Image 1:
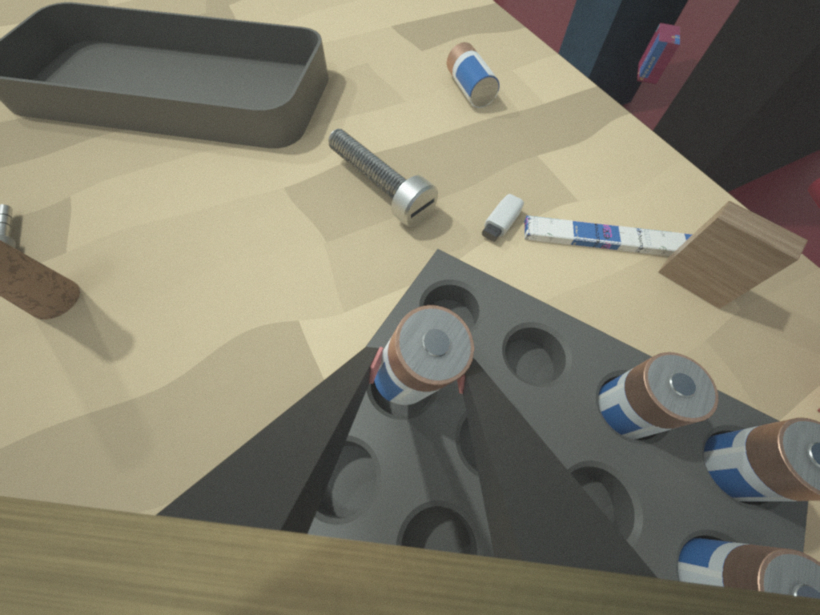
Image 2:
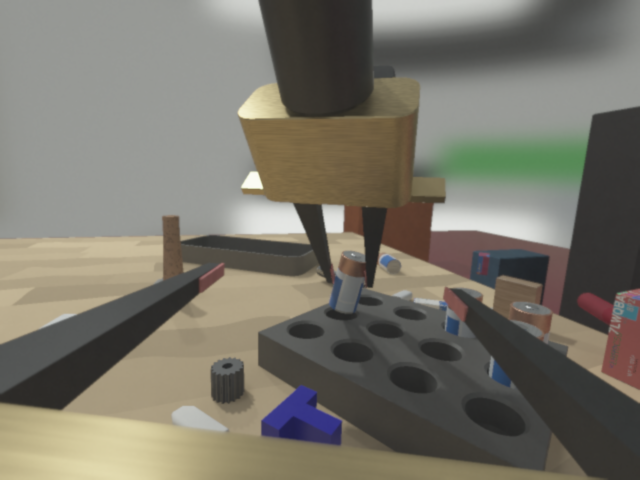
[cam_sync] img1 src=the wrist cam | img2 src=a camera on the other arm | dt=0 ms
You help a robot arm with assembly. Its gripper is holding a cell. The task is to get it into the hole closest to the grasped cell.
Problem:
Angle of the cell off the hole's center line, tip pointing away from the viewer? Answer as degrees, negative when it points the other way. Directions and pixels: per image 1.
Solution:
6

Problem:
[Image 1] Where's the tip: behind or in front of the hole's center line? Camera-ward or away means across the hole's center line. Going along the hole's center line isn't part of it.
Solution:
Behind

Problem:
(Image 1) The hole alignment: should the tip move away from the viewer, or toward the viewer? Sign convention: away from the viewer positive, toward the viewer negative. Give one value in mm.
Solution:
-1.7
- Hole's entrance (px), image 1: x=402, y=382
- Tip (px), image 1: x=403, y=374
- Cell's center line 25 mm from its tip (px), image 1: x=416, y=361
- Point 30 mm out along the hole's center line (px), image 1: x=401, y=359
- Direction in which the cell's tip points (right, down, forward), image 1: [-0.22, 0.37, 0.90]
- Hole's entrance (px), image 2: x=341, y=312
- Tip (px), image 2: x=342, y=305
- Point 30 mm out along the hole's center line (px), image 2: x=342, y=281
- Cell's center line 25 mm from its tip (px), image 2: x=349, y=281
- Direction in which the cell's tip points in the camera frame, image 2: [-0.22, 0.93, 0.29]
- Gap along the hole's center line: 5.9 mm
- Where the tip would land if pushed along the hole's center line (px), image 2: x=342, y=312
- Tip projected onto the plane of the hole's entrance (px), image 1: x=403, y=378
